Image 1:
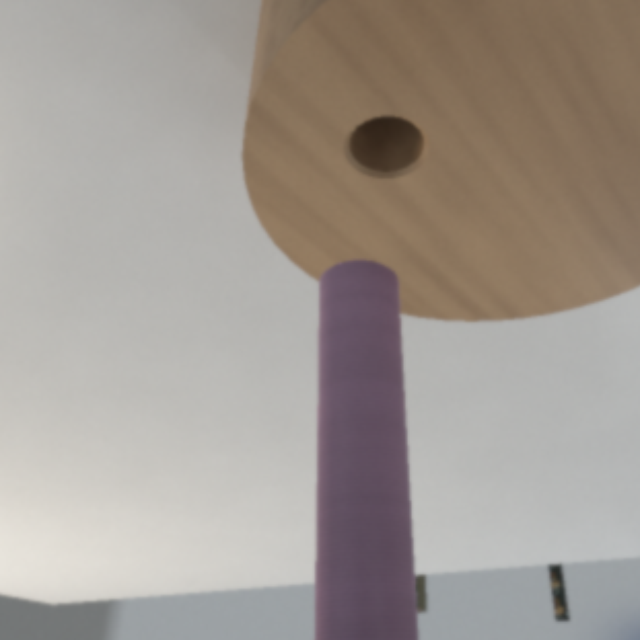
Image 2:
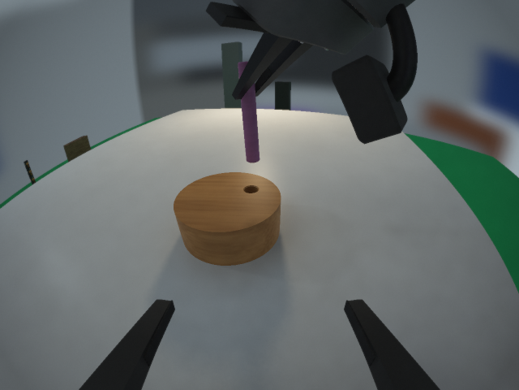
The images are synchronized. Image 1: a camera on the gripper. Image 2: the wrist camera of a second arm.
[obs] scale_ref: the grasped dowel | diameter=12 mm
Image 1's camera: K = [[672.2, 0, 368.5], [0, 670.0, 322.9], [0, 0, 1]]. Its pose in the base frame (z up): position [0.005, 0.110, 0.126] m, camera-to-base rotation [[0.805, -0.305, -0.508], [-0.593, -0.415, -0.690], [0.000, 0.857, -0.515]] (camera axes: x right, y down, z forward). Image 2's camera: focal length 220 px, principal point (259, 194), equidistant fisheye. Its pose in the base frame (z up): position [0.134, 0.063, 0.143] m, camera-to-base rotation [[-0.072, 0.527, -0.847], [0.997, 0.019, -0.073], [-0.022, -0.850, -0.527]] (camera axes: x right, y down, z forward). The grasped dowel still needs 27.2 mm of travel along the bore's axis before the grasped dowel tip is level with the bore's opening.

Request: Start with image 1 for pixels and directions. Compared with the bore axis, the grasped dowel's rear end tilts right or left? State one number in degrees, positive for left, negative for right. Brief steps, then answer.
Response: Tip at (358, 280)
30 mm back along its center line: (363, 474)
If it were straight, that would be at (357, 472)
The difference has a component of 5.8 px right
At about 7.76 px/mm, that's 5.8 / 7.76 = 0.7 mm
Its rear end leans asin(0.7 / 30) = 1° that way, so its tip points left
Answer: -1
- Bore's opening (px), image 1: (386, 148)
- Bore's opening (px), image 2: (251, 189)
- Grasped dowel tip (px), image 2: (253, 160)
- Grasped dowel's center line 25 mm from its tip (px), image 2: (250, 133)
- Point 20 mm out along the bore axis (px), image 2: (250, 169)
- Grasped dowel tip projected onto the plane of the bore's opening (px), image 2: (254, 187)
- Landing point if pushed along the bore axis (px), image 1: (360, 150)

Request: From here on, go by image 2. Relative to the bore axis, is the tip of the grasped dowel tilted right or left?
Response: Right

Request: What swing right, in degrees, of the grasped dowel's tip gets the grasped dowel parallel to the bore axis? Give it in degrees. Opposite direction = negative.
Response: -2
